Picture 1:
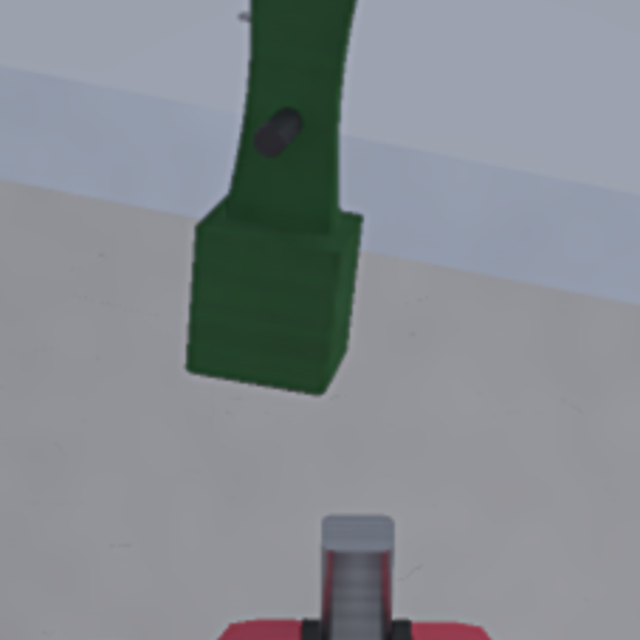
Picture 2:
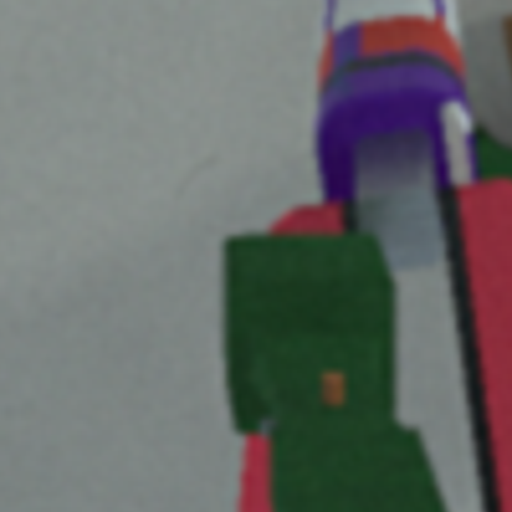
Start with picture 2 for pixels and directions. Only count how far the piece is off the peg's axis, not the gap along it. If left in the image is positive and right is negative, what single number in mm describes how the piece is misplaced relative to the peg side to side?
+8.3 mm
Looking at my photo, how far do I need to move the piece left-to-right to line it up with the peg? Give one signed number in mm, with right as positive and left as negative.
+8.3 mm
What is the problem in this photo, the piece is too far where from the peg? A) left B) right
A
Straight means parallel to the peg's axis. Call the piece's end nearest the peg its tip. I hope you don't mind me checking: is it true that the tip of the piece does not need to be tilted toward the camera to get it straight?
No
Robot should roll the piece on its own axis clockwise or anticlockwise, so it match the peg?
anticlockwise
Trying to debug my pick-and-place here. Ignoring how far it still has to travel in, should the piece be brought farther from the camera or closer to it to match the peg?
Closer
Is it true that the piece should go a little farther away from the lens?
No
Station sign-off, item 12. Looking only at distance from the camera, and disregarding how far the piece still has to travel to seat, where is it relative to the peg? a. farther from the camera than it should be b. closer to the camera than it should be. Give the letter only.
a
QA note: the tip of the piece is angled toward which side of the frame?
Left
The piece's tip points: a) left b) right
a
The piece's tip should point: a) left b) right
b
